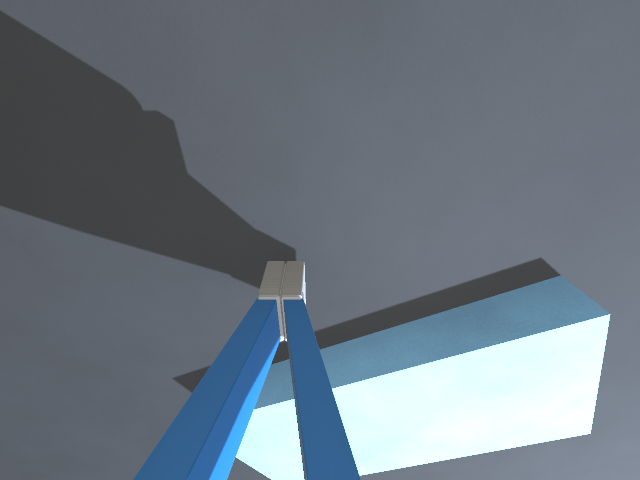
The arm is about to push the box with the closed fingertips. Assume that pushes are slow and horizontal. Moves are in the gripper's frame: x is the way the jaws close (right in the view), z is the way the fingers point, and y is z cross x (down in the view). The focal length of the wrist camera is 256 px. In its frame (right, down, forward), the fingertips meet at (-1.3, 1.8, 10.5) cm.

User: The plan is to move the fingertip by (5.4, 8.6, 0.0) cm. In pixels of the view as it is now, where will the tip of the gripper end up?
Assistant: (388, 395)

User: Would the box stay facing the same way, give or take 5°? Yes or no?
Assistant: Yes

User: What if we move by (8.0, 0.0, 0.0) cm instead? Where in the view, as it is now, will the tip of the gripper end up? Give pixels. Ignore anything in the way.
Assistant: (479, 283)

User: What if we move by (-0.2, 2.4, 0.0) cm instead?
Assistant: (286, 322)
